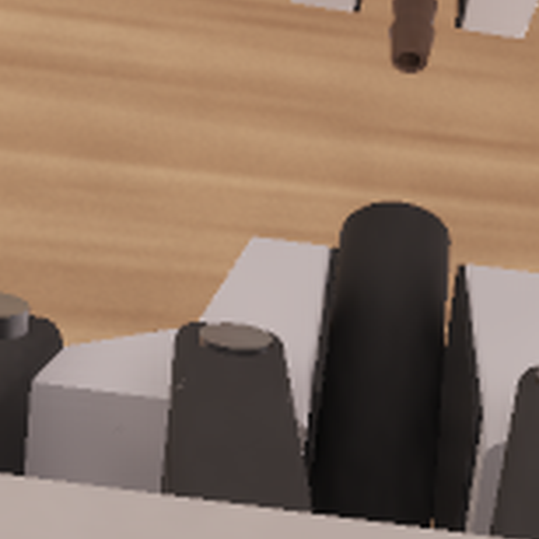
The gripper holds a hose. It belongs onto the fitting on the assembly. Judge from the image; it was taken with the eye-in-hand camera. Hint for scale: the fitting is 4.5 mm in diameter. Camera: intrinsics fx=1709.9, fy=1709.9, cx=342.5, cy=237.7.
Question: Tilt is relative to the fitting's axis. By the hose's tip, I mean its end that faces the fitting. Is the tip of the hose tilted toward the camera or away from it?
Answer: away
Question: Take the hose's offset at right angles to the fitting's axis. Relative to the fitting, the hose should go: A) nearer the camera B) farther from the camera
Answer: A
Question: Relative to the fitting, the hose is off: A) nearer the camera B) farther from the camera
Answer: B
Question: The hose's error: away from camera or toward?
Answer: Away from the camera.
